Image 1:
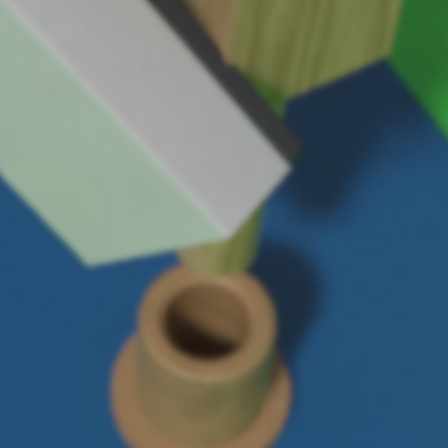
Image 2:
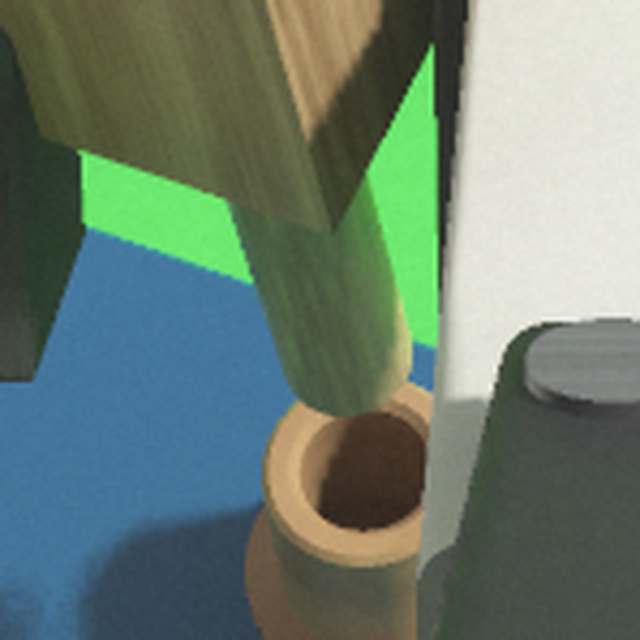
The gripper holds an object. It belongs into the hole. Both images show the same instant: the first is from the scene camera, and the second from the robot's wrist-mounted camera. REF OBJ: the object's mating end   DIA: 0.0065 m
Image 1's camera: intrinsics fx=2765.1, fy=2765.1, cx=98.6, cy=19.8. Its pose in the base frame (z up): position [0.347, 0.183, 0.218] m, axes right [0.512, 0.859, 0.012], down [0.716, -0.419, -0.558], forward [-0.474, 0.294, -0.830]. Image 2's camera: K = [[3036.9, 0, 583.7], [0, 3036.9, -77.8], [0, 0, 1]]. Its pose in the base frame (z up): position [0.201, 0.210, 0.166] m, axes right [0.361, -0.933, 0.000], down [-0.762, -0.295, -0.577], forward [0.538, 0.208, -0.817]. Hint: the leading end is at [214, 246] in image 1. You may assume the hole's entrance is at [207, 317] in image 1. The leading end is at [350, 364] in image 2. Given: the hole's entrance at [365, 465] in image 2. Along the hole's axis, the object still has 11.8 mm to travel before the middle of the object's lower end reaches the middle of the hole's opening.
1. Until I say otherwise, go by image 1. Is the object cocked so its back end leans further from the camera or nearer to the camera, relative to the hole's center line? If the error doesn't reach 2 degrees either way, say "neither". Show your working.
Leading end at [214, 246]
30 mm back along its center line: [252, 12]
If it were straight, that would be at [235, 33]
The difference has a component of 23.1 px further from the camera
At about 11.99 px/mm, that's 23.1 / 11.99 = 1.9 mm
Its back end leans asin(1.9 / 30) = 4° that way, so its leading end points nearer to the camera
Answer: Further
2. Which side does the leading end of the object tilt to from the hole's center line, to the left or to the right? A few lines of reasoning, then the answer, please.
Leading end at [214, 246]
30 mm back along its center line: [252, 12]
If it were straight, that would be at [235, 33]
The difference has a component of 15.7 px to the right
At about 14.49 px/mm, that's 15.7 / 14.49 = 1.1 mm
Its back end leans asin(1.1 / 30) = 2° that way, so its leading end points to the left
Answer: Left
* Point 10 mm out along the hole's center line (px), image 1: [213, 258]
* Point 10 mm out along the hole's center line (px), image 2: [353, 380]
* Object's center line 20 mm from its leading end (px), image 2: [289, 161]
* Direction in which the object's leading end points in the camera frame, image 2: [0.07, 0.57, 0.82]
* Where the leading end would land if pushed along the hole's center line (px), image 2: [364, 465]
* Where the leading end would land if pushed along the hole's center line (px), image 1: [208, 317]
